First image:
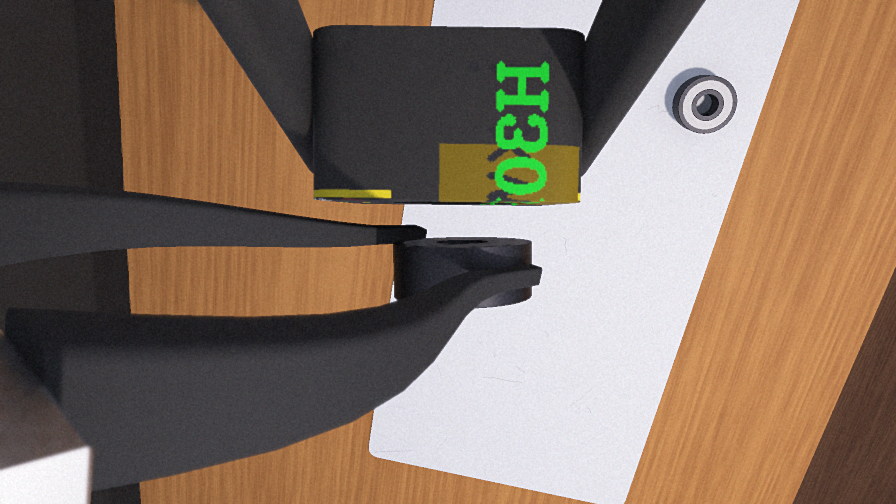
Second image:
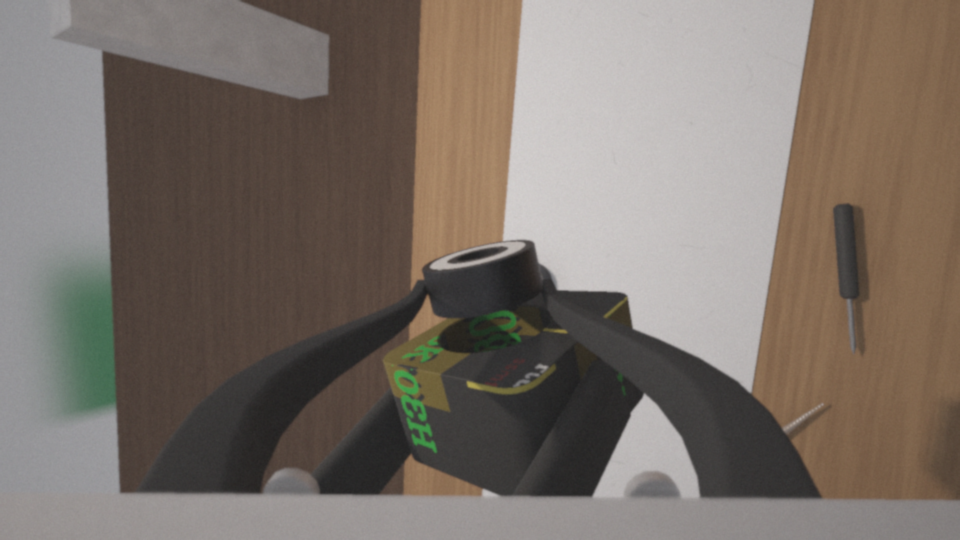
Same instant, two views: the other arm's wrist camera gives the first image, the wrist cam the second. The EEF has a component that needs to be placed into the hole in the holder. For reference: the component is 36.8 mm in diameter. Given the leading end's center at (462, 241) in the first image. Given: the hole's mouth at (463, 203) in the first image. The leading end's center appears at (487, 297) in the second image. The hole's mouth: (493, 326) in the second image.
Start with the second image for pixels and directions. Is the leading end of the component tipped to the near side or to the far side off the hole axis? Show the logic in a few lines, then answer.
Leading end at (487, 297)
10 mm back along its center line: (480, 268)
If it were straight, that would be at (480, 268)
The difference has a component of 0.3 px to the far side
At about 0.72 px/mm, that's 0.3 / 0.72 = 0.4 mm
Its tail end leans asin(0.4 / 10) = 2° that way, so its leading end points to the near side
Answer: Near side
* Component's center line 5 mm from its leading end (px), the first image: (462, 260)
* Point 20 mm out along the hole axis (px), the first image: (462, 278)
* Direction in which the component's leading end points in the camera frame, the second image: [0.23, 0.95, 0.20]
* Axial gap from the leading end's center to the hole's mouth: 10.2 mm
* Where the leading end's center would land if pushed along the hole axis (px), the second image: (494, 326)
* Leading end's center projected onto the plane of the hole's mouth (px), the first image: (462, 203)
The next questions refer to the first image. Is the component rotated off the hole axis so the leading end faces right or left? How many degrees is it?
Left, 1°
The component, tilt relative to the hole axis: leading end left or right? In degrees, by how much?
Left, 1°
